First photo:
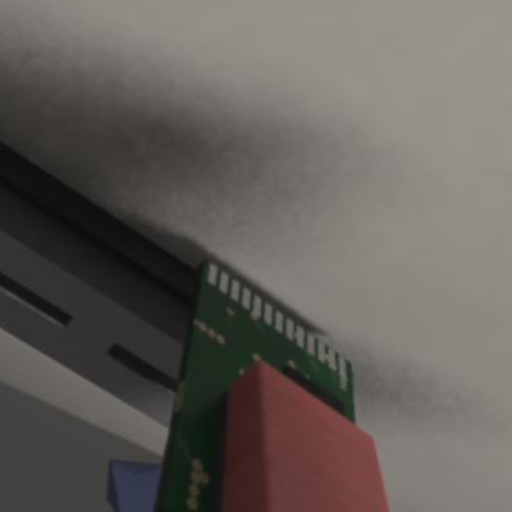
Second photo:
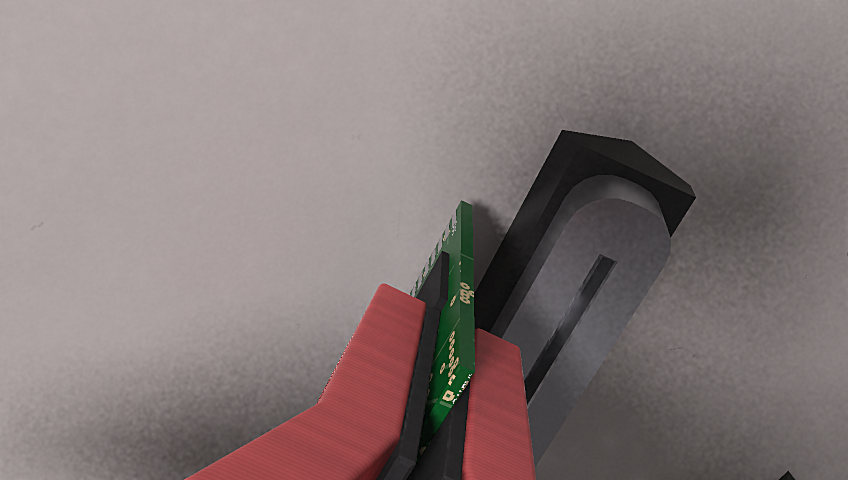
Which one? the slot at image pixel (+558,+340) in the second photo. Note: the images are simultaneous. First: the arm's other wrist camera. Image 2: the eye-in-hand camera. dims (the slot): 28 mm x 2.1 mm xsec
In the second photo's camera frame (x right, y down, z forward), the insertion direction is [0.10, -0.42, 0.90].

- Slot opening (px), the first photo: [187, 396]
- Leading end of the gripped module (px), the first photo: [276, 314]
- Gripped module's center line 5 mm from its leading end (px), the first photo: [275, 340]
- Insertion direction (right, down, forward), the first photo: [0.00, -0.37, 0.93]
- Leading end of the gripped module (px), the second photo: [420, 285]
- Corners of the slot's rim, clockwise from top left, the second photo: [600, 256], [615, 262], [520, 417], [507, 411]
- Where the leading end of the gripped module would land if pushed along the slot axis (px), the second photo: [421, 280]
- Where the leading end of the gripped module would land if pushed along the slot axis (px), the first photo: [276, 308]

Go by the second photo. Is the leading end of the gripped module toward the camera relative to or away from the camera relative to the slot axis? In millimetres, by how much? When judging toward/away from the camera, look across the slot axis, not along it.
Toward, 7.9 mm

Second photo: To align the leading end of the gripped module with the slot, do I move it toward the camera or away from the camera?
Away

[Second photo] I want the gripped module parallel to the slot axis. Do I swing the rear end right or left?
Left

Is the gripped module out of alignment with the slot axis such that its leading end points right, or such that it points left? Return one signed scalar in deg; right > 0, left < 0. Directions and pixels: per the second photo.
-3

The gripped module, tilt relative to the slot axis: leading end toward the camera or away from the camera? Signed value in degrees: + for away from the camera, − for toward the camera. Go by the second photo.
-1

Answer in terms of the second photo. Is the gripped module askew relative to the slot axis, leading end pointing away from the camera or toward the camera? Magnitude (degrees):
Toward, 1°

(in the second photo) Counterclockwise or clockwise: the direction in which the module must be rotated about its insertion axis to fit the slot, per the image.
counterclockwise

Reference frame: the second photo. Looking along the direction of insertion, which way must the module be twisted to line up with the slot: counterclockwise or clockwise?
counterclockwise

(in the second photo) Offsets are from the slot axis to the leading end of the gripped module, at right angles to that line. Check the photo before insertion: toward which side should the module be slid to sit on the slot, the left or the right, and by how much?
The right, 19.3 mm

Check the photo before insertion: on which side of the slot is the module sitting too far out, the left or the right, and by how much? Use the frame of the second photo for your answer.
The left, 19.3 mm
